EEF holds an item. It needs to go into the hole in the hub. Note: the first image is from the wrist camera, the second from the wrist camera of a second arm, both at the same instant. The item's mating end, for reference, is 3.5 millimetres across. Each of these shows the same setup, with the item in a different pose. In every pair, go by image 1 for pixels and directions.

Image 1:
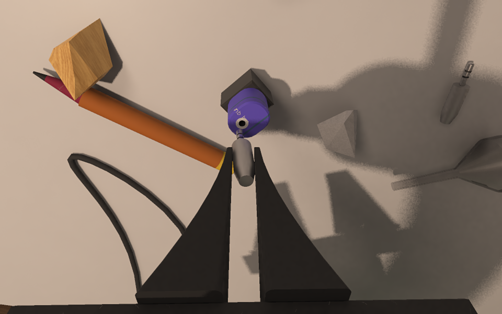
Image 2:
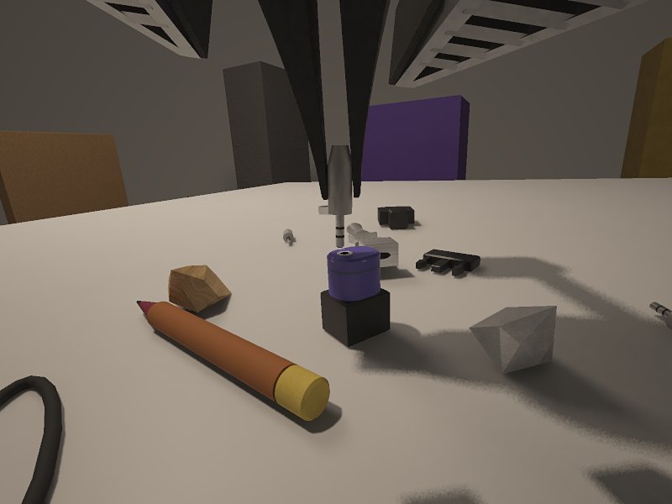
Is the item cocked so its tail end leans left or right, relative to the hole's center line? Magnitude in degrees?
Right, 3 deg

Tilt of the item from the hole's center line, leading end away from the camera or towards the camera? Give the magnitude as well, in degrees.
0 deg

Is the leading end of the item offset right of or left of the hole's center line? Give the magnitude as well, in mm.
Left, 1.6 mm

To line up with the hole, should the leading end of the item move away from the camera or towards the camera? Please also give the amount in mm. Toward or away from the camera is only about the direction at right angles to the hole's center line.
Towards, 2.7 mm
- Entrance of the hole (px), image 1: (242, 123)
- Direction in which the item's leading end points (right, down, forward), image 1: [-0.10, -0.59, 0.80]

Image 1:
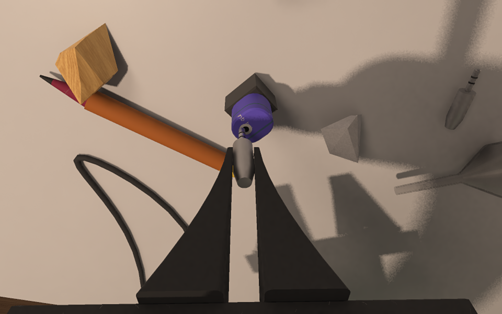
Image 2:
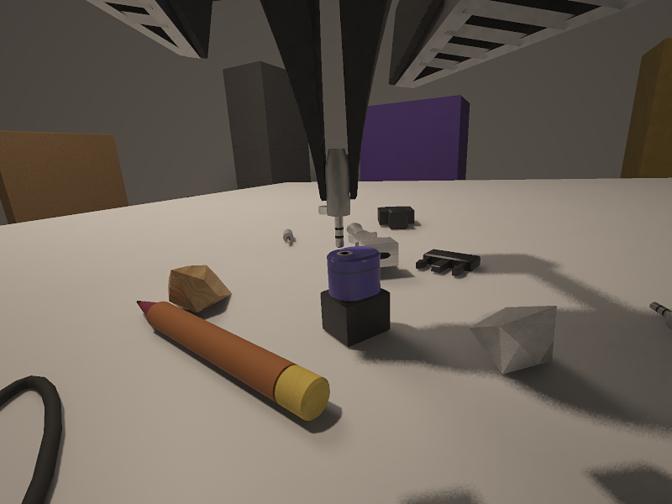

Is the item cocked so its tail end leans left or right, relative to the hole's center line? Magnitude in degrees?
Right, 1 deg

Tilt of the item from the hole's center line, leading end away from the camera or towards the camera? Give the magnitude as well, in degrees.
Towards, 2 deg

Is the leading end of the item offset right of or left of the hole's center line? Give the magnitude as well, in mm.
Left, 2.0 mm

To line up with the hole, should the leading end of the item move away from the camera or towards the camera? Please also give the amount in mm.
Away, 1.3 mm
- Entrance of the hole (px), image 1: (245, 129)
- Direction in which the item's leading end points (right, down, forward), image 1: [-0.05, -0.63, 0.78]

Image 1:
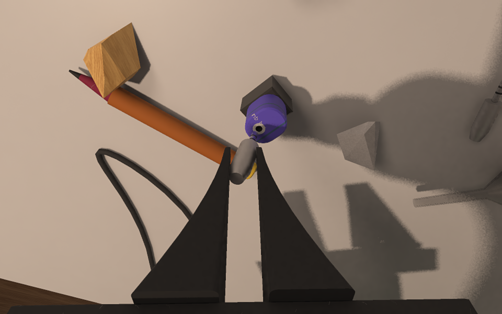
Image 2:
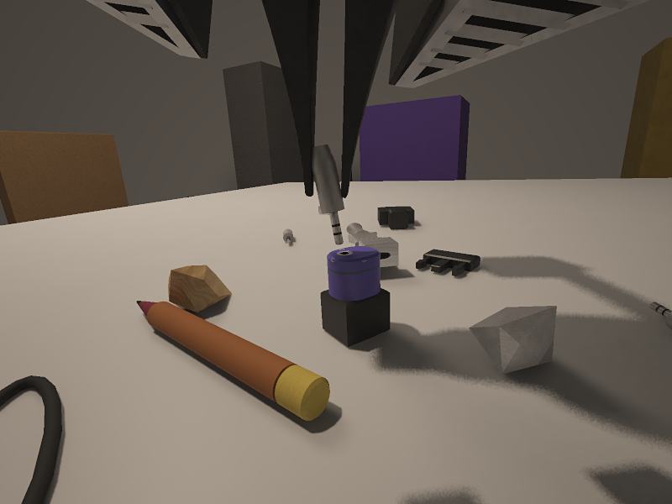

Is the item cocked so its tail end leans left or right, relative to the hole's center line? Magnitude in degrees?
Left, 9 deg

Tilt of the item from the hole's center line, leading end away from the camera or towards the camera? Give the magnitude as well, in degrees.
Away, 1 deg

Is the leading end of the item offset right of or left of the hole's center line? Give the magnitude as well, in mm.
Left, 1.8 mm

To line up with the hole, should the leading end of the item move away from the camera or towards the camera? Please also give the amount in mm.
Towards, 0.7 mm
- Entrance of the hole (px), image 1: (258, 128)
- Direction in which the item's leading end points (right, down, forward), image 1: [0.21, -0.53, 0.82]
